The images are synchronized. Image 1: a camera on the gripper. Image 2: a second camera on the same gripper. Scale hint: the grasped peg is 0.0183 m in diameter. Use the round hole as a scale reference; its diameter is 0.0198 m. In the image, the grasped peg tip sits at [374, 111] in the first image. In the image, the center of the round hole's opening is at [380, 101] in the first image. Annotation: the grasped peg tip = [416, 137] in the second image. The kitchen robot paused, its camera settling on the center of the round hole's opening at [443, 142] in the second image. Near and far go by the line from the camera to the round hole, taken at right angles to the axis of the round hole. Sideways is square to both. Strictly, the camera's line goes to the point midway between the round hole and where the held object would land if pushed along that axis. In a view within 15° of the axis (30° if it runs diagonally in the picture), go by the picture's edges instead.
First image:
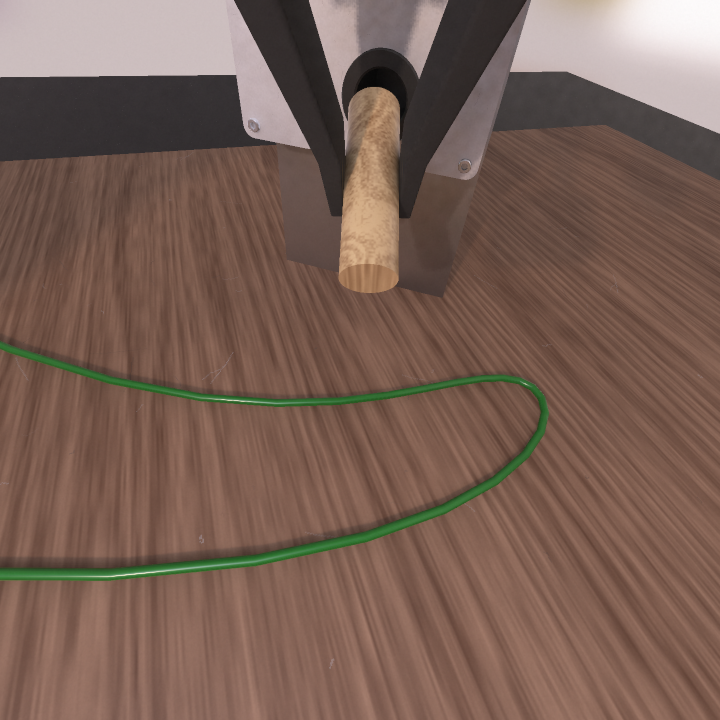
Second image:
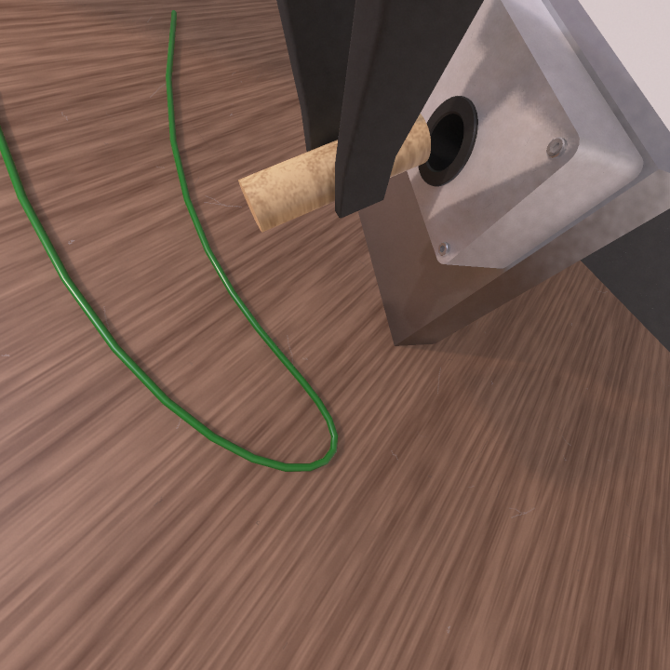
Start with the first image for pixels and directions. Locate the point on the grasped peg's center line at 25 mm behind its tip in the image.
[372, 169]
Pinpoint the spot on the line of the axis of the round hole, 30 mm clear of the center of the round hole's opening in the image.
[356, 125]
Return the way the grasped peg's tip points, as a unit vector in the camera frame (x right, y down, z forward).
[0.04, -0.96, 0.28]
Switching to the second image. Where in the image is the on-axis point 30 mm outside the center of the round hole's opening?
[377, 124]
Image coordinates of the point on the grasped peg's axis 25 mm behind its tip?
[356, 162]
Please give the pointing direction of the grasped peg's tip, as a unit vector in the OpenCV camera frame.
[0.90, -0.43, 0.12]
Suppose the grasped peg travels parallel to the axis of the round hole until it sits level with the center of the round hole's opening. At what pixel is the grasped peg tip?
[444, 145]
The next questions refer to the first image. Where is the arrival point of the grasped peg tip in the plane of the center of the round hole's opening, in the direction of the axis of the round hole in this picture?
[383, 101]
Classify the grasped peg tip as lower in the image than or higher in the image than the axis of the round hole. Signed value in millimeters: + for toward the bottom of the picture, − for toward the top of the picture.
0
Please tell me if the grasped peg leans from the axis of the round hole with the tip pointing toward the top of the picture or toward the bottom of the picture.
up
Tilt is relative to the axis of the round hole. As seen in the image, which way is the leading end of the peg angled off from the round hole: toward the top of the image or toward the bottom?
top
